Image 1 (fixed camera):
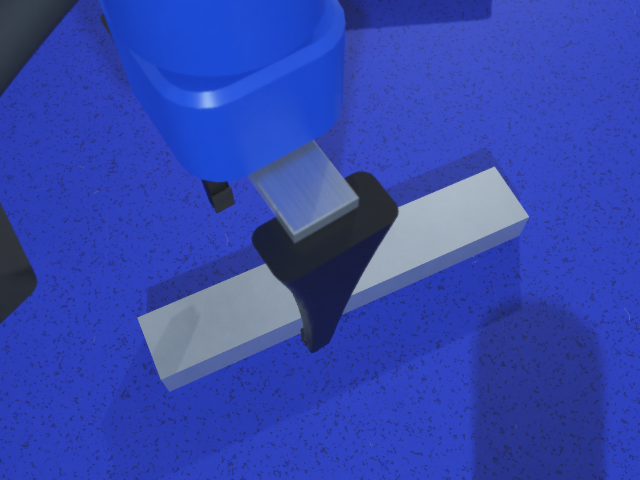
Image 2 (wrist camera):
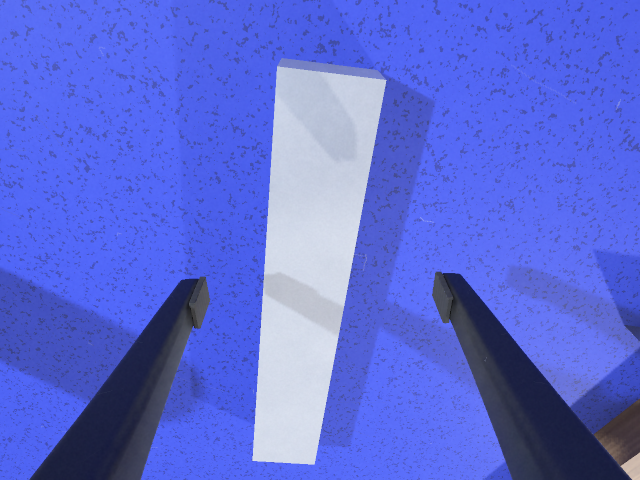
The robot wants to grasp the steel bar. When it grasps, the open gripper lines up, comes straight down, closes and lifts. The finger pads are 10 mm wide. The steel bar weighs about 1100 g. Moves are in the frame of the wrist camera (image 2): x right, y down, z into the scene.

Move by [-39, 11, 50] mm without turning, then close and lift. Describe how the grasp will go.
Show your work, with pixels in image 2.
Open fingertips: [151, 300] and [317, 296]
Their height above the table: 5 mm
Way in: a finger hits the steel bar at [321, 310].
Answer: A finger hits the steel bar on the way in.

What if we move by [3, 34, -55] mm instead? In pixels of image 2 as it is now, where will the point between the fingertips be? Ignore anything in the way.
[333, 479]

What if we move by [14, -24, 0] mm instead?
[363, 213]

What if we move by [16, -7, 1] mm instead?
[369, 263]

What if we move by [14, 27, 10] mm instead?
[358, 357]

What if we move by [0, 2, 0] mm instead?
[320, 292]
